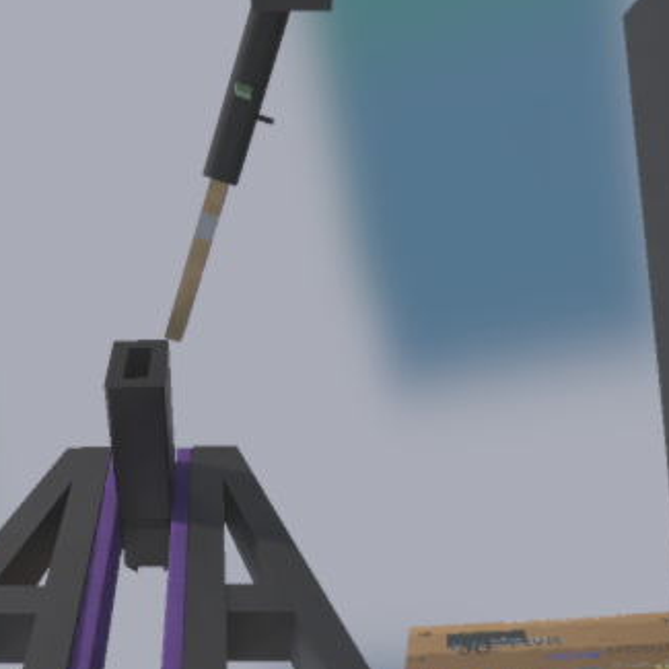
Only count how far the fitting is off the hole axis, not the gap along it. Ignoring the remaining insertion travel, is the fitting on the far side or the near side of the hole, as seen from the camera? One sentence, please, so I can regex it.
It is on the far side.
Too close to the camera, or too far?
Too far.
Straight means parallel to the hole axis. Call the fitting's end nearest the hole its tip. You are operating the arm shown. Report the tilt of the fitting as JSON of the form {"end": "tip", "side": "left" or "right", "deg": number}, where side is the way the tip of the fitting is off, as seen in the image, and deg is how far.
{"end": "tip", "side": "left", "deg": 19}
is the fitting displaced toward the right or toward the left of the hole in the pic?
toward the right
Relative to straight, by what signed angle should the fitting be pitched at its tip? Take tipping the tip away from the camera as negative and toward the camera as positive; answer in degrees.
-13°
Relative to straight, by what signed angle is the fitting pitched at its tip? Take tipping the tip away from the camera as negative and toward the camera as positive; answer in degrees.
+13°
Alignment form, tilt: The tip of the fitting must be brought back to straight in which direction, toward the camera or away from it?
The tip must be brought back 13° away from the camera.
